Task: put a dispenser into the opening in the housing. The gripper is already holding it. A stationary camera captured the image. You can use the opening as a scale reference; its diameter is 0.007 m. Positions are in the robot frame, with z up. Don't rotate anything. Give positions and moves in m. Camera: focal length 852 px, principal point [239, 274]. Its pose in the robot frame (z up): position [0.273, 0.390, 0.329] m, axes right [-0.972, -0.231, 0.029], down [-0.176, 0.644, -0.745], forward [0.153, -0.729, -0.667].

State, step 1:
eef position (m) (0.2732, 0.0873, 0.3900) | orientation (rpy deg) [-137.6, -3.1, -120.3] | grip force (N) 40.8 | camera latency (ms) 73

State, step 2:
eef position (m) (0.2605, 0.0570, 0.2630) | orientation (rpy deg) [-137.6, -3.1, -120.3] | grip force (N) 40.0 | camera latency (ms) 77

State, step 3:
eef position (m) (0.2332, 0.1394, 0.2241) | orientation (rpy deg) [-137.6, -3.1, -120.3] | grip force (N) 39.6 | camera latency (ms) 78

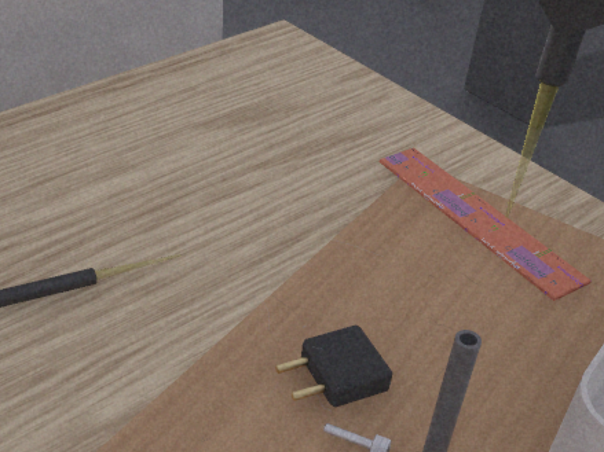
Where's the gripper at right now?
(0.2332, 0.1394, 0.2241)

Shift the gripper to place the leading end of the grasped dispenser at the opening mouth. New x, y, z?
(0.2335, 0.1388, 0.1635)
